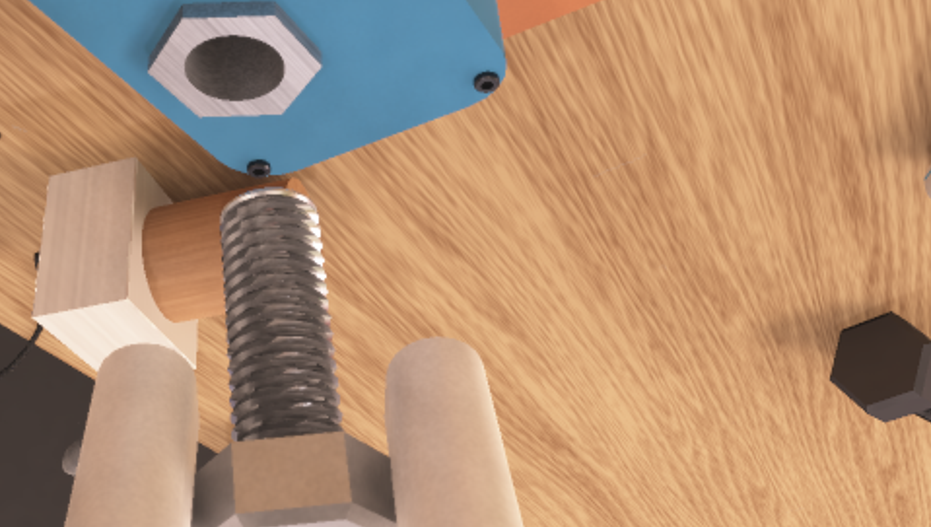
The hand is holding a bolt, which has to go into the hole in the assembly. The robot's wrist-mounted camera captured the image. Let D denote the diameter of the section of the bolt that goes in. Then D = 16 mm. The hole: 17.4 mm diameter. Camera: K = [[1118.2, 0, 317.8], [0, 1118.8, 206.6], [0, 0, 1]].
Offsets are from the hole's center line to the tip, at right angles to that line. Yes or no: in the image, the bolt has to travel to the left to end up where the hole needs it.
Yes

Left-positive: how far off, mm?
-5.7 mm

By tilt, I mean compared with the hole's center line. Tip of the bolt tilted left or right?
Left
